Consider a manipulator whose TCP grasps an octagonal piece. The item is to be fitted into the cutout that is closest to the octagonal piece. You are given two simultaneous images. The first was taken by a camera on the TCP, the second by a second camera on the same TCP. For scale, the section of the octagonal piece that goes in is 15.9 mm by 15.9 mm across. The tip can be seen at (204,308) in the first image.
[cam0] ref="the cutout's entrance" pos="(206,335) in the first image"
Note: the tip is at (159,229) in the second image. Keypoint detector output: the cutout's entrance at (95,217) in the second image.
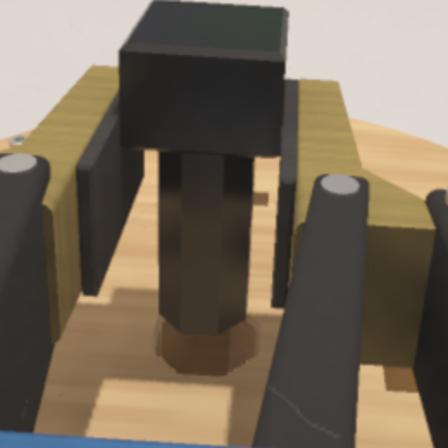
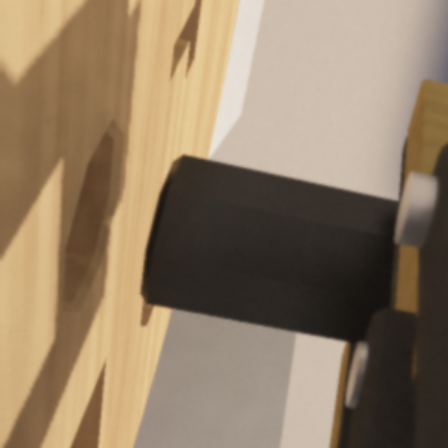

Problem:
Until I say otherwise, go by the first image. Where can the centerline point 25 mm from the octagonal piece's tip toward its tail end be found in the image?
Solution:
(207,190)
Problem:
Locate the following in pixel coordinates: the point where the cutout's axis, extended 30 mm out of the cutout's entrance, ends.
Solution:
(209,198)
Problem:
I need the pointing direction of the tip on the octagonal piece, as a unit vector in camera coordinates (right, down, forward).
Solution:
[-0.06, 0.92, 0.38]
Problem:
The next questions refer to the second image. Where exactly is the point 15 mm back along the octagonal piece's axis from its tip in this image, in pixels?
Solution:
(300,258)
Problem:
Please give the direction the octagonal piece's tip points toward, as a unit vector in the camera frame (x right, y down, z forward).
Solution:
[-0.96, -0.21, -0.18]
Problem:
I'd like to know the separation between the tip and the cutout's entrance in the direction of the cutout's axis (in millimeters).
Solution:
6.7
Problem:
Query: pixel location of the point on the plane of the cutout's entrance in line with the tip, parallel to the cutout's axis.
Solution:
(94,216)
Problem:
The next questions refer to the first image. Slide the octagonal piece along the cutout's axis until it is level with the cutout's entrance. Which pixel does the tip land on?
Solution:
(203,337)
